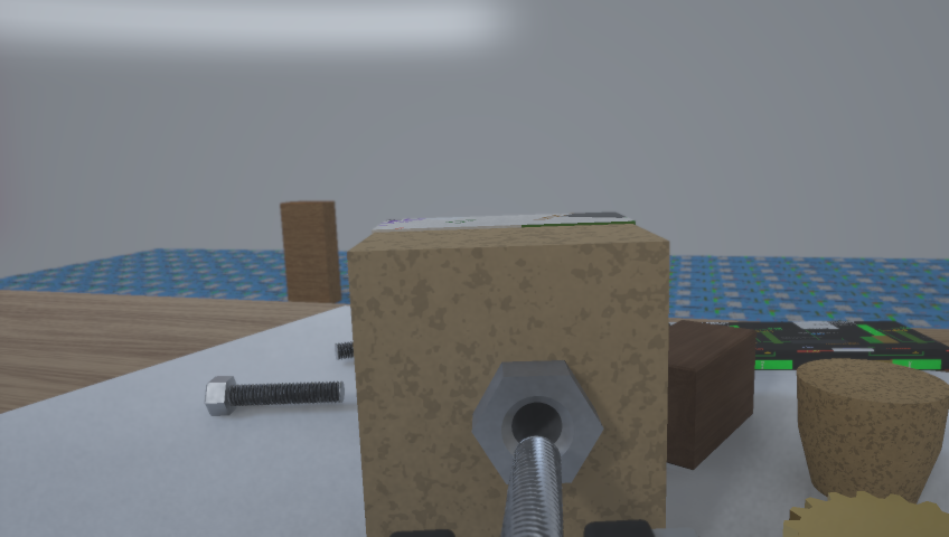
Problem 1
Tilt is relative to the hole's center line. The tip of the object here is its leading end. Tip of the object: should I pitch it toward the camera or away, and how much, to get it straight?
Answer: Toward, 4°
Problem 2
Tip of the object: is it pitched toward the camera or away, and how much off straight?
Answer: Away, 4°
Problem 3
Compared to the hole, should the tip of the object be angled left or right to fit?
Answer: Left.
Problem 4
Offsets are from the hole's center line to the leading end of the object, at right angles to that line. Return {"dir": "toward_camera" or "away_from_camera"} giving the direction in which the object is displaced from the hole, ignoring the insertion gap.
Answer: {"dir": "away_from_camera"}
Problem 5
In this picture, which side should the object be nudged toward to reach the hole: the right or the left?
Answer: It should be nudged toward the right.
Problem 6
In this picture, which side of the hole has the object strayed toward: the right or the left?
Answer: It has strayed toward the left.
